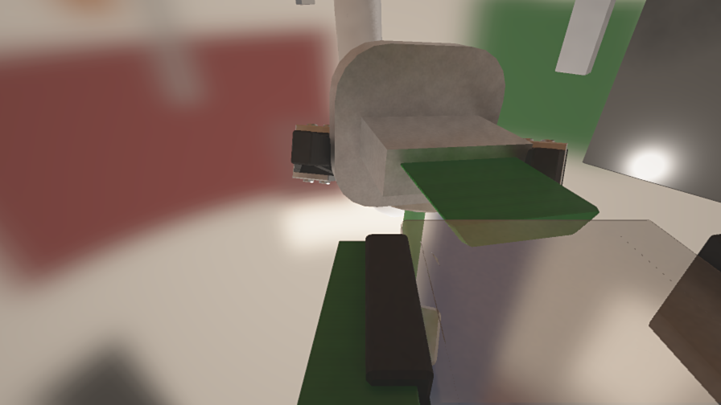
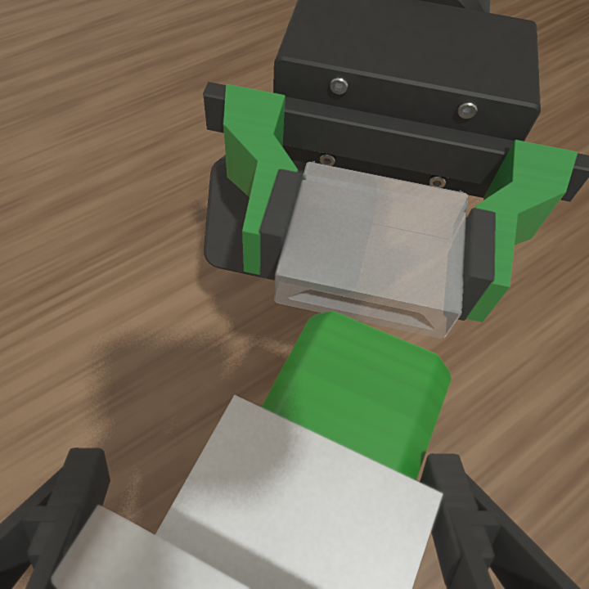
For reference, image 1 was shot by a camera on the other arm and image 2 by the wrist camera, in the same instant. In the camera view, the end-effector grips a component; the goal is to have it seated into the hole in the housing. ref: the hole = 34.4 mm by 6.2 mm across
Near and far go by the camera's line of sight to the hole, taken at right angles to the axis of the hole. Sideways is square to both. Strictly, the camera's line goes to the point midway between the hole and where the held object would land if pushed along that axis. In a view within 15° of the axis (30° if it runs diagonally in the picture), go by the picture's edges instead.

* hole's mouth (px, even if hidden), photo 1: (516, 249)
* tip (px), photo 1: (528, 229)
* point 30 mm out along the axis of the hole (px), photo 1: (468, 173)
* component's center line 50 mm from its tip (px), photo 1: (426, 140)
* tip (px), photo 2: (381, 337)
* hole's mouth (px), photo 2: (362, 308)
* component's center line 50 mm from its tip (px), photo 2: (279, 568)
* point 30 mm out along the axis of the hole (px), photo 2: (340, 436)
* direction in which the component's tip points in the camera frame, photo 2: [0.44, -0.76, 0.48]
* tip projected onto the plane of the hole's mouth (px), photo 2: (385, 311)
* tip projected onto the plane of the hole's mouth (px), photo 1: (544, 252)

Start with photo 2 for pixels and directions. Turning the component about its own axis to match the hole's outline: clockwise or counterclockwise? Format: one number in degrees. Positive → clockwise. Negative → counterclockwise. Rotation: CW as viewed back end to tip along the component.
+3

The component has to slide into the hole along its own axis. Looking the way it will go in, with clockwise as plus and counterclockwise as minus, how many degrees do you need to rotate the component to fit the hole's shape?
+3°

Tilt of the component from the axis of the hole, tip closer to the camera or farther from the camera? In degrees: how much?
farther, 1°

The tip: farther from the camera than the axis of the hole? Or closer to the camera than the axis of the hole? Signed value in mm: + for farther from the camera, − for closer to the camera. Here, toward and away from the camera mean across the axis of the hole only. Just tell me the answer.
-0.1

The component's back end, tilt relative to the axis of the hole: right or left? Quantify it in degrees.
left, 14°
